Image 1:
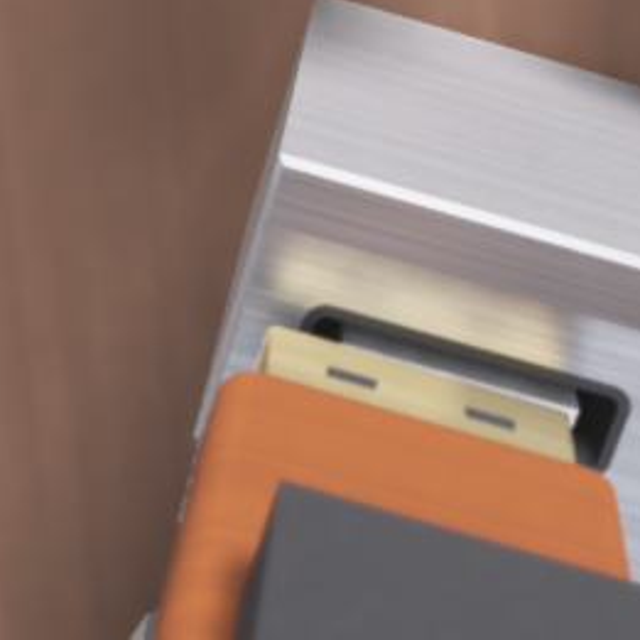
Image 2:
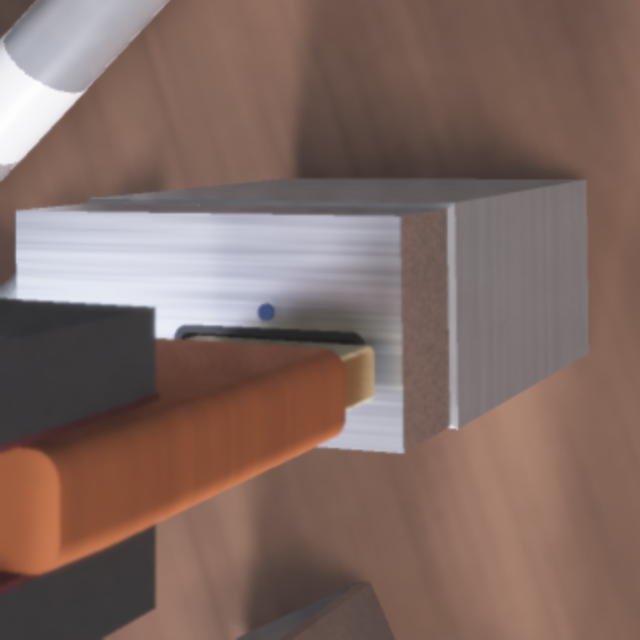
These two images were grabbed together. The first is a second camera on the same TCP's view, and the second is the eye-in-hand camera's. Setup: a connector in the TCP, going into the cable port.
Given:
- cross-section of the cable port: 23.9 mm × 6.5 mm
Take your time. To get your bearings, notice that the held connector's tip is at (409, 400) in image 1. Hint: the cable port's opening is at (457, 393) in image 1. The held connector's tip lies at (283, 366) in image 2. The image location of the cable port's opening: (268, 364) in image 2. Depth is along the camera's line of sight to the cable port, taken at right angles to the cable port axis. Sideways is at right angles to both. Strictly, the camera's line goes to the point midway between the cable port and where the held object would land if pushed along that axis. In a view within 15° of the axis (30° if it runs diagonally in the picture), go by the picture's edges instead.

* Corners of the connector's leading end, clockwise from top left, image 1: (269, 321), (571, 411), (545, 478), (246, 390)
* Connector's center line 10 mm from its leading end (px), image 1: (406, 483)
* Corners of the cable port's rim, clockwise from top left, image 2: (180, 332), (358, 340), (359, 398), (181, 386)
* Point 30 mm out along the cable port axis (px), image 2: (51, 439)
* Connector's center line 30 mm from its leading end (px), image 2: (64, 443)
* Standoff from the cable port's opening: 0.0022 m
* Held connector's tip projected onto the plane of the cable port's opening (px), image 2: (295, 362)
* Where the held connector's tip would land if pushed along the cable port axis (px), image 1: (409, 384)
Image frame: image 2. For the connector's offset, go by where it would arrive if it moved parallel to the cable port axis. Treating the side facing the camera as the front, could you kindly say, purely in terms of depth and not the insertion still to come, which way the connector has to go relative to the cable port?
Toward the back
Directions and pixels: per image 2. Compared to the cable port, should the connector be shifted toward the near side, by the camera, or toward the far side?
Toward the far side, 3.6 mm.
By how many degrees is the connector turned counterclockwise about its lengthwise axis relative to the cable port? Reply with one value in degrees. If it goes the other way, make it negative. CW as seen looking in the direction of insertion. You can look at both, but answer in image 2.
-1
